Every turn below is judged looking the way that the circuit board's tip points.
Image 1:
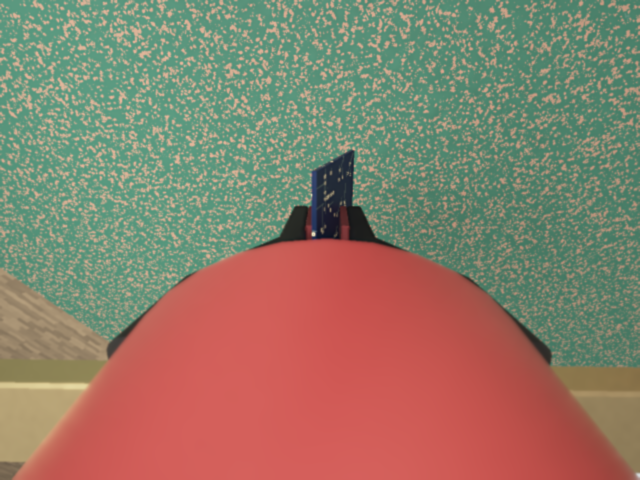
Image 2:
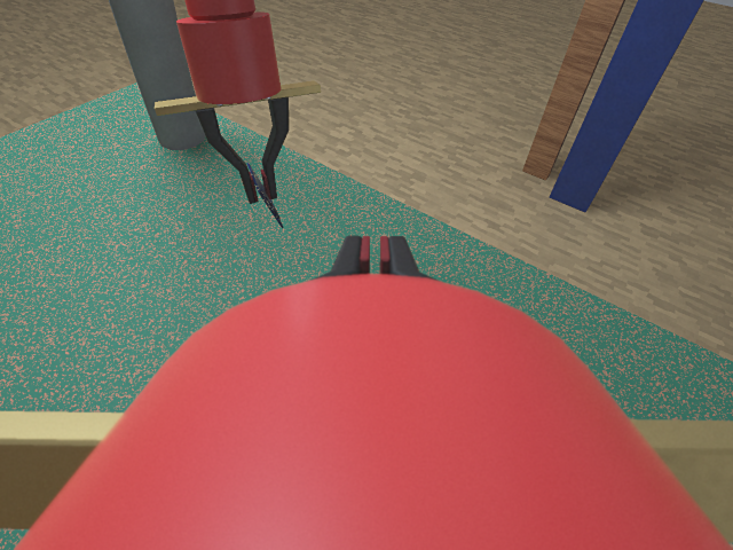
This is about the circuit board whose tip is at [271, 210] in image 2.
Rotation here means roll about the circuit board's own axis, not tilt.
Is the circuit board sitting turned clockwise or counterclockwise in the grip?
Clockwise
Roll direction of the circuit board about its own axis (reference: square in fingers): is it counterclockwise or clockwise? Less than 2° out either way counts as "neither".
Clockwise
